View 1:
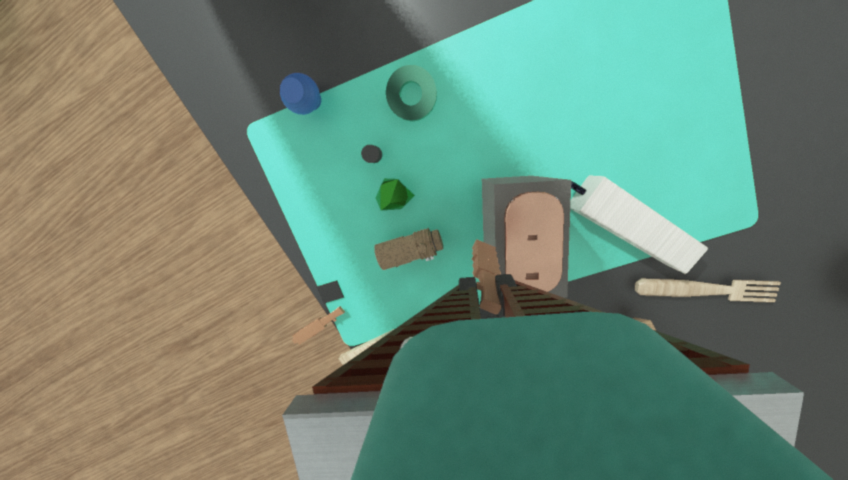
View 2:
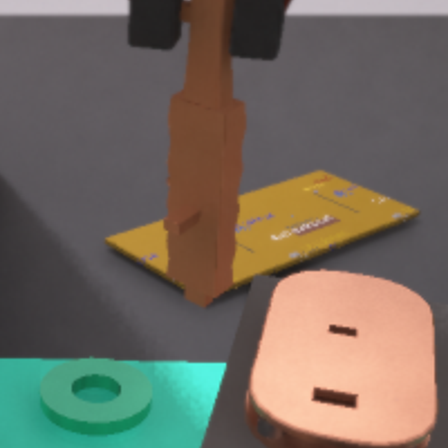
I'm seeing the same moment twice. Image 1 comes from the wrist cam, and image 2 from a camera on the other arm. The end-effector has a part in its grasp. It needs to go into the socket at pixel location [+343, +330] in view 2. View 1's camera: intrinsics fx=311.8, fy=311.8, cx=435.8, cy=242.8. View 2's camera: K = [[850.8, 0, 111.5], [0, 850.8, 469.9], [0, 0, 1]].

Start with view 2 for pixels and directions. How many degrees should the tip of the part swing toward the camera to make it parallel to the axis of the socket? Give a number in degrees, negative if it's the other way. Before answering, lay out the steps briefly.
If it were straight, the part would be seen about 62° from end-on
It's seen about 54° from end-on
Its back end leans 62 - 54 = 8° toward the camera, so its tip points away from the camera
Final answer: 8
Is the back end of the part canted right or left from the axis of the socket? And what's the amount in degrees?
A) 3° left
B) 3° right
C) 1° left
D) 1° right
A
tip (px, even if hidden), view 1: [483, 244]
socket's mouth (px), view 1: [532, 237]
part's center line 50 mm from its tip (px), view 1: [488, 288]
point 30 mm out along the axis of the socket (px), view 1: [547, 251]
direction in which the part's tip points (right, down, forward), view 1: [0.10, -0.37, 0.92]
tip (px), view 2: [198, 300]
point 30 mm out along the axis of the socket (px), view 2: [381, 176]
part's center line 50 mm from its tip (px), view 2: [211, 26]
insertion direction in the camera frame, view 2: [-0.04, 0.76, 0.64]
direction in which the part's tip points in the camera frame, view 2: [0.04, 0.68, 0.73]
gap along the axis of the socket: 2.5 mm
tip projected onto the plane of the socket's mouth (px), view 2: [197, 311]
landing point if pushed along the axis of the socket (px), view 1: [483, 243]
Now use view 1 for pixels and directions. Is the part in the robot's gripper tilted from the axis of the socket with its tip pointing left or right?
right
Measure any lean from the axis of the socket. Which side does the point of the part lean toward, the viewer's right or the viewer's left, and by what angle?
The viewer's right, 2°
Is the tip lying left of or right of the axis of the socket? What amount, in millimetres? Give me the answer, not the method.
left, 27.8 mm
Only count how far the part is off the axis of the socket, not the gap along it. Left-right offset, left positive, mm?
27.8 mm
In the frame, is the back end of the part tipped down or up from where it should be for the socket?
down
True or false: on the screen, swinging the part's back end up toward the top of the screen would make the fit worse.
False
